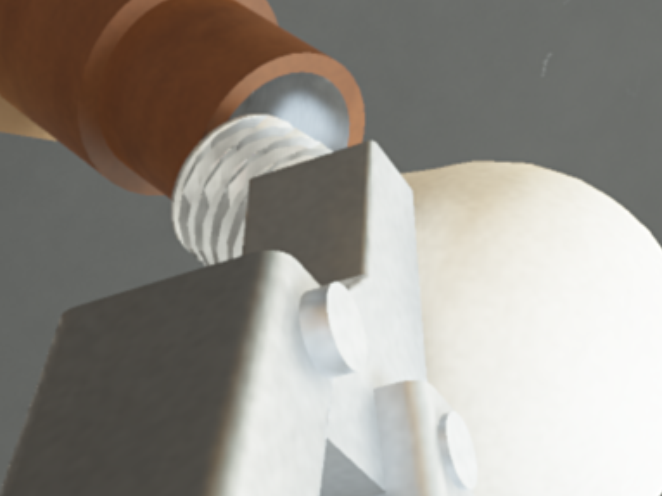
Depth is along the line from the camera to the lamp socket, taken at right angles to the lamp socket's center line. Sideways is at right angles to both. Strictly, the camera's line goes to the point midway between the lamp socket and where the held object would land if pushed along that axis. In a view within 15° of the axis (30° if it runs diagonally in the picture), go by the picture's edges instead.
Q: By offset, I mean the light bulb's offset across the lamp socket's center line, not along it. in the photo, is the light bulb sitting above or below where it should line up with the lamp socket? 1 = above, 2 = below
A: 2
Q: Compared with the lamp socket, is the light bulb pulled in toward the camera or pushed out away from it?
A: Pulled in
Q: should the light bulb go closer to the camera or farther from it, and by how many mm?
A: farther from the camera, 4.4 mm
